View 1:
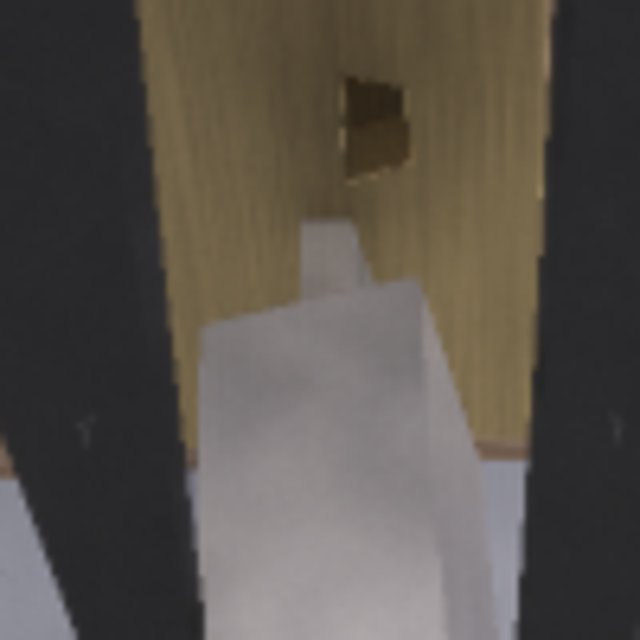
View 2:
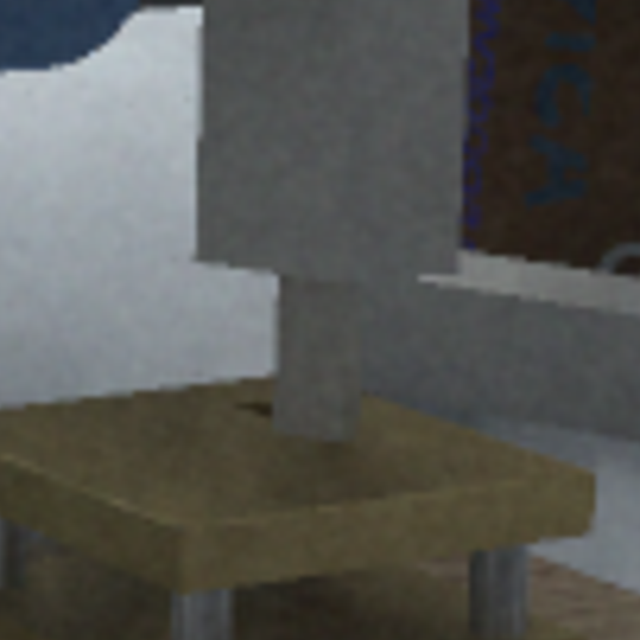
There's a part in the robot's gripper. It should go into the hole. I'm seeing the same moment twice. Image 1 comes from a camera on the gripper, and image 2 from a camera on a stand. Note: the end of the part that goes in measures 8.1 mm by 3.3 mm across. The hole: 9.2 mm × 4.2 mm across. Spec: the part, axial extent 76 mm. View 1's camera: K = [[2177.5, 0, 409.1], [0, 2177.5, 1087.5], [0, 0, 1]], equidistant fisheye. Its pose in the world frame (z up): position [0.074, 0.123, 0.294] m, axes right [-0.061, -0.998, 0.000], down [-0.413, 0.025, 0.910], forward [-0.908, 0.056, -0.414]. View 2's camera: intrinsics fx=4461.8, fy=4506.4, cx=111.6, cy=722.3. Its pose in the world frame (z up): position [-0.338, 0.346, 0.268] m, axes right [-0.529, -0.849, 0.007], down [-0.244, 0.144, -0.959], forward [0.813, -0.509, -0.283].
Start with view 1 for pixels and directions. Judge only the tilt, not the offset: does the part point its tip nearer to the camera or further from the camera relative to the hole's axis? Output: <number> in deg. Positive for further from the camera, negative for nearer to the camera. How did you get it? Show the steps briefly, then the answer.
Tip at (339, 257)
30 mm back along its center line: (355, 580)
If it were straight, that would be at (330, 598)
The difference has a component of 17.3 px nearer to the camera
At about 10.05 px/mm, that's 17.3 / 10.05 = 1.7 mm
Its rear end leans asin(1.7 / 30) = 3° that way, so its tip points further from the camera
Final answer: +3
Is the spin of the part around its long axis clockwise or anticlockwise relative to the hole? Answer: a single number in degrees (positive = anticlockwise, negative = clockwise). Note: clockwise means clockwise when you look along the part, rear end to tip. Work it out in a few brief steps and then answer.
Across its tip, its midline runs from (316, 262) to (363, 251)
Matched to the hole, that would run from (315, 258) to (364, 255)
So it's rolled about 12° anticlockwise
Final answer: +12
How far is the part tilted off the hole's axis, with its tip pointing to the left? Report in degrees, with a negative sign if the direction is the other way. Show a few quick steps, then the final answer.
Tip at (339, 257)
30 mm back along its center line: (355, 580)
If it were straight, that would be at (330, 598)
The difference has a component of 24.1 px to the right
At about 16.62 px/mm, that's 24.1 / 16.62 = 1.5 mm
Its rear end leans asin(1.5 / 30) = 3° that way, so its tip points to the left
Final answer: +3
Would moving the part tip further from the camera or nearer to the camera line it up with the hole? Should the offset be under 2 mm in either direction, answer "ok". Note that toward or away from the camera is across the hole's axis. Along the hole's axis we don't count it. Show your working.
View 1: tip at (339, 257), hole at (376, 128)
View 2: tip at (320, 435), hole at (278, 410)
Let g be the gap along the axis, d the offset away from view 1's camera, and s the offset to the right in view 1
s ≈ -2.2 mm
In view 1 it looks 9.1 mm out along the axis: 0.65 g + 0.76 d + 0.01 s = 9.1
In view 2 it looks -2.1 mm out along the axis: 0.98 g - 0.19 d + 0.1 s = -2.1
Solving: g = 0.4 mm, d = 11.7 mm
Final answer: nearer
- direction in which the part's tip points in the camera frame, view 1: [-0.05, -0.88, 0.46]
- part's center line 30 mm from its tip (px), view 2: (332, 78)
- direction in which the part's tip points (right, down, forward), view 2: [-0.02, 0.98, 0.21]
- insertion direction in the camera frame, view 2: [-0.01, 0.96, 0.28]
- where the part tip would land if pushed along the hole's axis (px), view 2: (320, 439)
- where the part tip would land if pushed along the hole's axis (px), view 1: (340, 253)
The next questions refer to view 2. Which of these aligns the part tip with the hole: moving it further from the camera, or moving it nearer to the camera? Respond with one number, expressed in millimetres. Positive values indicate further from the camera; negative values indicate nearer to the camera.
+11.2
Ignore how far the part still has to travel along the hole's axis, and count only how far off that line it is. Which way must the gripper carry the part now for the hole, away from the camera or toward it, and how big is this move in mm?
Away from the camera, 11.2 mm.
